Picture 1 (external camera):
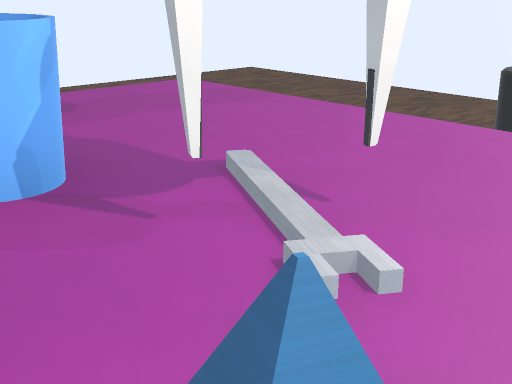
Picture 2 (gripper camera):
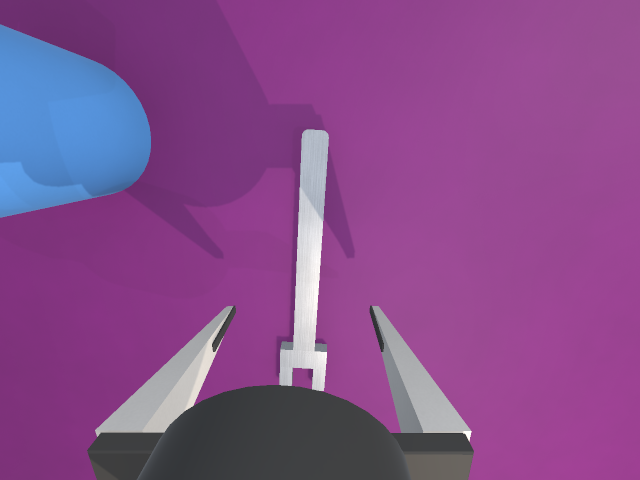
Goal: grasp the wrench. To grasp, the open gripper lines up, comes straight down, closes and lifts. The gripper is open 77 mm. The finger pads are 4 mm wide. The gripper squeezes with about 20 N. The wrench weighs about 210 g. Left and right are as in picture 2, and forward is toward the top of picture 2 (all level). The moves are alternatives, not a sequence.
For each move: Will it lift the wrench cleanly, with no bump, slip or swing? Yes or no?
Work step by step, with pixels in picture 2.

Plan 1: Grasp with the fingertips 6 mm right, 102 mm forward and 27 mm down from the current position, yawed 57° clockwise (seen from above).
Open fingertips: (273, 56) and (349, 181)
Their height above the table: 5 mm
Way in: clear.
The fingers overlap it by 4 mm from their tips.
They only catch its edge, so the first finger pushes it aside.
Answer: No

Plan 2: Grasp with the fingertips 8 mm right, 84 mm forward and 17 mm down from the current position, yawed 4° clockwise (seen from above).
Open fingertips: (245, 152) and (386, 161)
Their height above the table: 14 mm
Way in: clear.
Between the pads: nothing. They close 6 mm short of it.
Answer: No

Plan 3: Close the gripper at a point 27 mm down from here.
Open fingertips: (247, 287) and (363, 287)
Their height above the table: 5 mm
Way in: clear.
The fingers overlap it by 4 mm from their tips.
Width at the pads: 14 mm
Once gripped, the pads press on it head-on.
Weight: about 210 g
Center of mass: (307, 287), 1 mm horizontally from the middle of where it's gripped
The pads can hold that.
Answer: Yes

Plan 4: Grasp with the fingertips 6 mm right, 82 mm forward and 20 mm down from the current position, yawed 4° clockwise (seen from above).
Open fingertips: (244, 155) and (382, 163)
Their height above the table: 11 mm
Way in: clear.
Between the pads: nothing. They close 3 mm short of it.
Answer: No

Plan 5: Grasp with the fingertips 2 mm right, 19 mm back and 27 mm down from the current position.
Open fingertips: (252, 312) and (364, 312)
Their height above the table: 5 mm
Way in: clear.
The fingers overlap it by 4 mm from their tips.
Width at the pads: 14 mm
Once gripped, the pads press on it head-on.
Weight: about 210 g
Center of mass: (307, 287), 19 mm horizontally from the middle of where it's gripped
The pads can hold that.
Answer: Yes

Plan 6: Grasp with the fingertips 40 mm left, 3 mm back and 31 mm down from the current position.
Open fingertips: (190, 288) and (303, 287)
Their height above the table: 1 mm
Way in: a finger hits the wrench at (302, 290).
Answer: No
